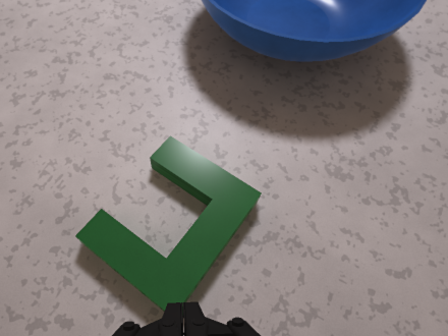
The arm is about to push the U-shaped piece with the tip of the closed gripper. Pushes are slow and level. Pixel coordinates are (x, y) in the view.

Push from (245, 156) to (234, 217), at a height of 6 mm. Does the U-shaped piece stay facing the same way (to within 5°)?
No
